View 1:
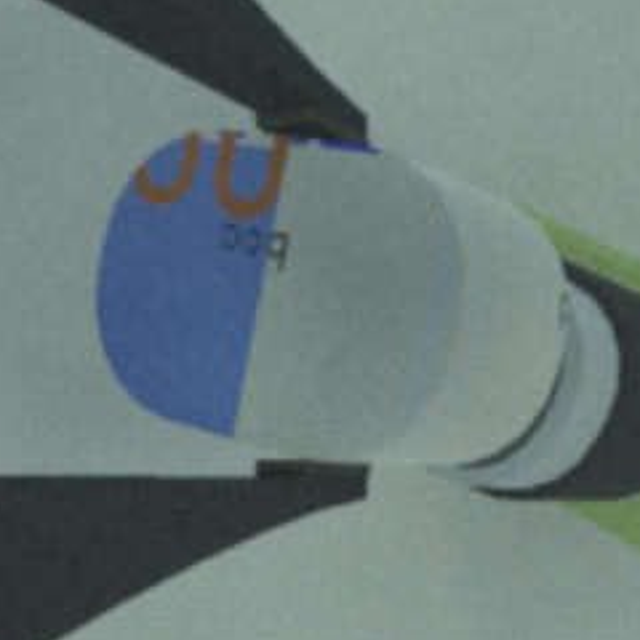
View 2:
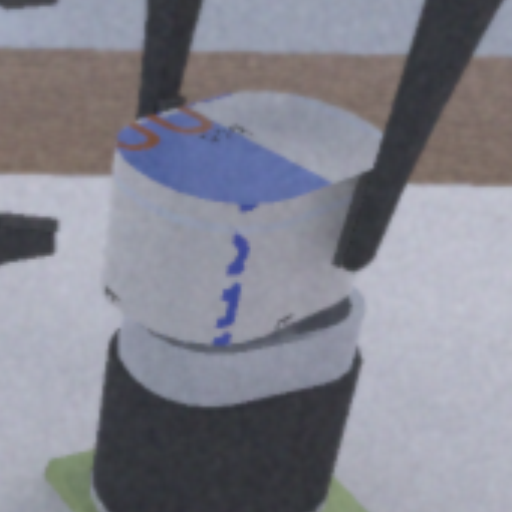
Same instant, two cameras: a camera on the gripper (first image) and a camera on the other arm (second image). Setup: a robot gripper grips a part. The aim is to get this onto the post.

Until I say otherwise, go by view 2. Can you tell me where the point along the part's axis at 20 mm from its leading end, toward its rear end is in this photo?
[245, 191]
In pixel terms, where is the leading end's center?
[228, 275]
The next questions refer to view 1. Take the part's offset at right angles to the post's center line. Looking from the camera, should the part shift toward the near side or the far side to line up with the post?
Near side
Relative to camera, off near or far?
Far
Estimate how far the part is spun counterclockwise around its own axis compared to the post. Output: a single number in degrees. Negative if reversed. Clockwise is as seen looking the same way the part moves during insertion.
15
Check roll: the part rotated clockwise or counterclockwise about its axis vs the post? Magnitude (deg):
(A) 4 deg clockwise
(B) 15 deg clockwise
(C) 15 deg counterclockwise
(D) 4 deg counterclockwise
C
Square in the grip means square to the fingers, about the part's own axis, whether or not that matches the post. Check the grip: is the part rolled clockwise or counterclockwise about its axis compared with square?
Clockwise
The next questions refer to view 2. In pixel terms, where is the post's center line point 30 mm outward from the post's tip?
[270, 172]
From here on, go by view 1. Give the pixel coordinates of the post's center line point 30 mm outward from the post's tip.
[310, 318]
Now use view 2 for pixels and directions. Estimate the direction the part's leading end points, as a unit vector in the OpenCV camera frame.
[-0.07, 0.84, 0.53]
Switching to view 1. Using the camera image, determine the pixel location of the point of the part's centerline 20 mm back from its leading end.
[308, 300]
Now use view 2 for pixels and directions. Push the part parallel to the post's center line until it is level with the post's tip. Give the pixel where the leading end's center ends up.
[224, 299]
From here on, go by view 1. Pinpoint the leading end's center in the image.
[385, 316]
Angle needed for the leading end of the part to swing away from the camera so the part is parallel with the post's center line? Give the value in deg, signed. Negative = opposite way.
0
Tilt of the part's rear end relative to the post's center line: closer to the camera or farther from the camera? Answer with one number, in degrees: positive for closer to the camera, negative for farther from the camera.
0
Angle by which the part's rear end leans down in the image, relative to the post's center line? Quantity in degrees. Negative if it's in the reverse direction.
1
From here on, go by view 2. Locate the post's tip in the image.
[246, 299]
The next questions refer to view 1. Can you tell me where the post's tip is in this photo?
[423, 342]
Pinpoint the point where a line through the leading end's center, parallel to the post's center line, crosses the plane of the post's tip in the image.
[405, 321]
